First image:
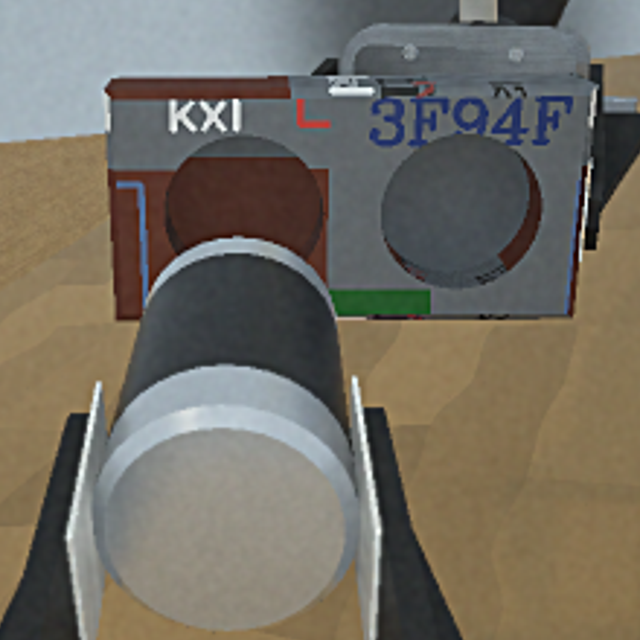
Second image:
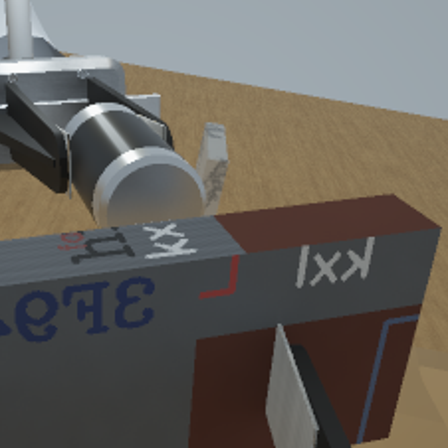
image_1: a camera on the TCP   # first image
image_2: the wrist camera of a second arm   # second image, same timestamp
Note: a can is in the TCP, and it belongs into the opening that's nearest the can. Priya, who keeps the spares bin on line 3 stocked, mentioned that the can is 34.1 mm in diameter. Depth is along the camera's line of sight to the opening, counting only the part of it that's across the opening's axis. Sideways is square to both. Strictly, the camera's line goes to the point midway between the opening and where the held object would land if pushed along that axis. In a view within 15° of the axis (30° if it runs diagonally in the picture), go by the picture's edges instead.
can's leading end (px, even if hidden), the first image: (239, 324)
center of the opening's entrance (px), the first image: (243, 214)
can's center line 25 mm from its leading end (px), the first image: (234, 388)
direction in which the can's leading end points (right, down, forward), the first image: [0.04, -0.40, 0.92]
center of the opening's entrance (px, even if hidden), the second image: (243, 318)
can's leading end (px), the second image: (154, 211)
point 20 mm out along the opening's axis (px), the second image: (210, 275)
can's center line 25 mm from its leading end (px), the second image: (132, 182)
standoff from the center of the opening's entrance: 64 mm
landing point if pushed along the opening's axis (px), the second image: (242, 326)
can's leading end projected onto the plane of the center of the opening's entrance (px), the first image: (243, 224)

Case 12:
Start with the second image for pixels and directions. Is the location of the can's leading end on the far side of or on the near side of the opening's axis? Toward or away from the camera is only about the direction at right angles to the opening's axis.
far side

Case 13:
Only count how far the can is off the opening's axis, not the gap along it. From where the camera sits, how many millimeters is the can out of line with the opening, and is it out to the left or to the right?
1 mm, to the left

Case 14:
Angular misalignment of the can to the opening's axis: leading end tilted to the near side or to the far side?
near side
